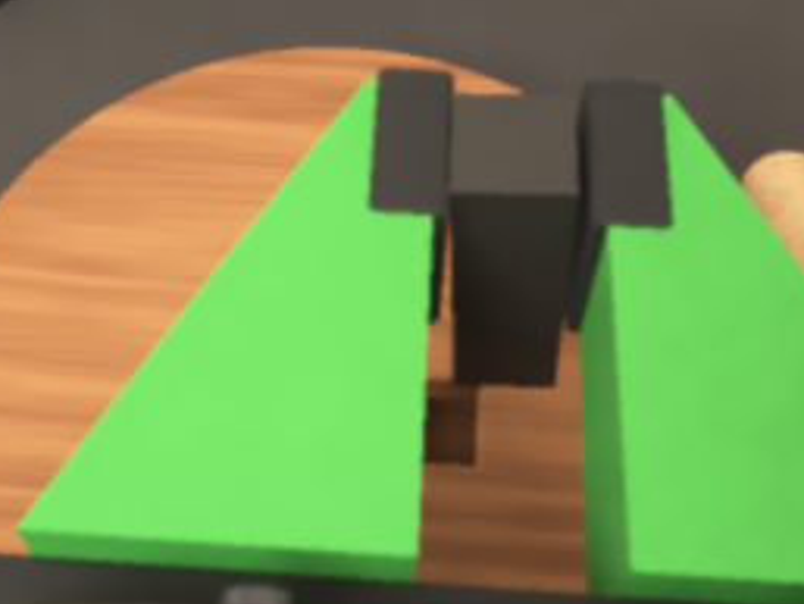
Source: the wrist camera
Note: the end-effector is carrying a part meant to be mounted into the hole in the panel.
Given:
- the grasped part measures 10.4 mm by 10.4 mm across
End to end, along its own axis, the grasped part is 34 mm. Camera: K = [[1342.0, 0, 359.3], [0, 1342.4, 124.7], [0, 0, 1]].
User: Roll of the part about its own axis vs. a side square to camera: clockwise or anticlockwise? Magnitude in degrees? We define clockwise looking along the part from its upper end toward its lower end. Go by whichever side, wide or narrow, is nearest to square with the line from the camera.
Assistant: Anticlockwise, 2°
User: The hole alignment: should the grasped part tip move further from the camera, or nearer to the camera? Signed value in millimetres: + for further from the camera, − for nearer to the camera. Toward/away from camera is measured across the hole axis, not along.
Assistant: 1.4
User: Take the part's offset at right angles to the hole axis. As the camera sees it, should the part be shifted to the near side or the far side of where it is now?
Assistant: the far side
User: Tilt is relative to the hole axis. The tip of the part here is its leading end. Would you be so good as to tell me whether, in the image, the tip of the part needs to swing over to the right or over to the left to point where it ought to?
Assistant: It needs to swing 4° over to the left.
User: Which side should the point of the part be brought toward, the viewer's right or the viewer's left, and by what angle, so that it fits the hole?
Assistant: The viewer's left, 4°
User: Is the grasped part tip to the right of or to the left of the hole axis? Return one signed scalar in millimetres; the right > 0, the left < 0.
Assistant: 6.5
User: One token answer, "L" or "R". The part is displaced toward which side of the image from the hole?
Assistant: R
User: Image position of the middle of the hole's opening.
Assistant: (433, 418)
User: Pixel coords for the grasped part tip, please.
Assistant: (503, 341)
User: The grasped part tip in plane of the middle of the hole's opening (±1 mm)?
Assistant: No
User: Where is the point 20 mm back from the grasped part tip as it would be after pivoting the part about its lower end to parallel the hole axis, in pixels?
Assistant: (522, 236)
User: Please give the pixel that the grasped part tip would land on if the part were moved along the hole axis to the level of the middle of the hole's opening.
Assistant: (486, 438)
